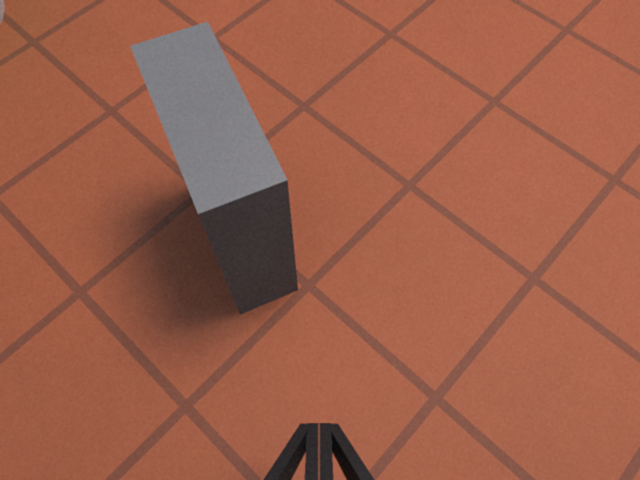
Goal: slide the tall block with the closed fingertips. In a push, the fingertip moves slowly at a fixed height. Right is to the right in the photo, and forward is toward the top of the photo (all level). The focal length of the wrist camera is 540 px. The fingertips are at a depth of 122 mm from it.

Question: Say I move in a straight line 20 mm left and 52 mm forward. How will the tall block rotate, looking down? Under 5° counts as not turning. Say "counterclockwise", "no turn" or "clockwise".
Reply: no turn

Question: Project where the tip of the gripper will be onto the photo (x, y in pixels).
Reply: (245, 226)

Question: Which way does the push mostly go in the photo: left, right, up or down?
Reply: up

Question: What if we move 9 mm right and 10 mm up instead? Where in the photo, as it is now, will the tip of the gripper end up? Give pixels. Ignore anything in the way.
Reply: (363, 426)

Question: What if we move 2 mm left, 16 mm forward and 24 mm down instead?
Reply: (311, 381)
